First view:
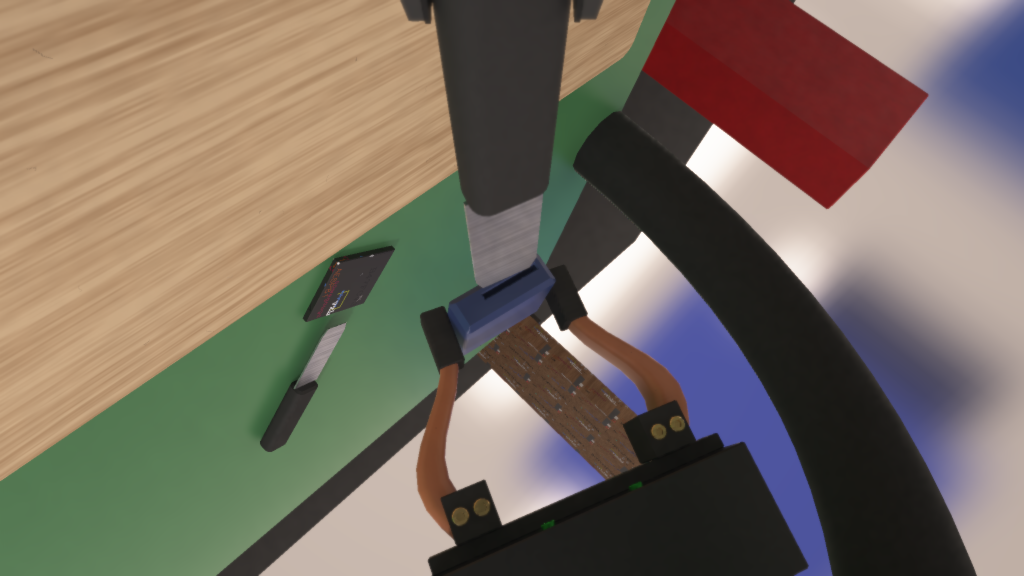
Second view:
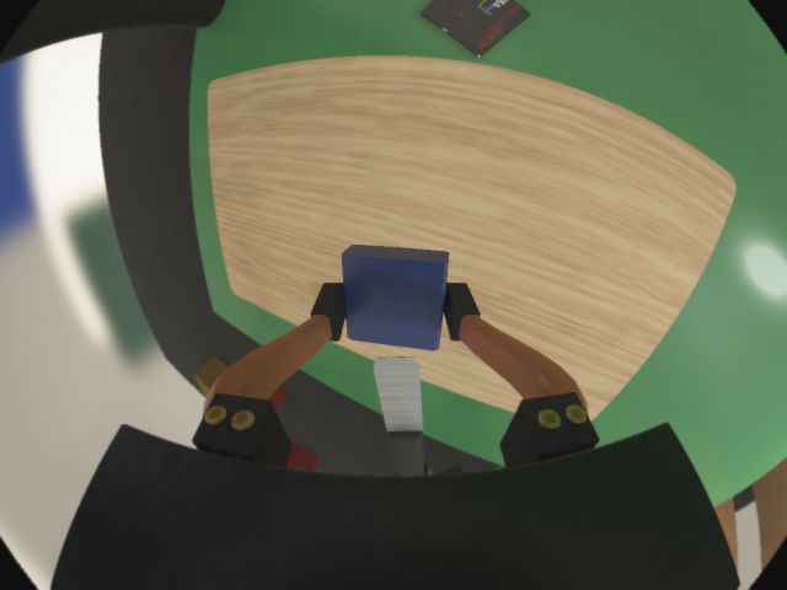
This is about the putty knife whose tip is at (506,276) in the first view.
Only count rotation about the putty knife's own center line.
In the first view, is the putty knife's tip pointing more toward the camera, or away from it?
Away

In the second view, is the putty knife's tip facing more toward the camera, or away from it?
Toward

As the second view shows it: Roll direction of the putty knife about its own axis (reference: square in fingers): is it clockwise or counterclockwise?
Clockwise
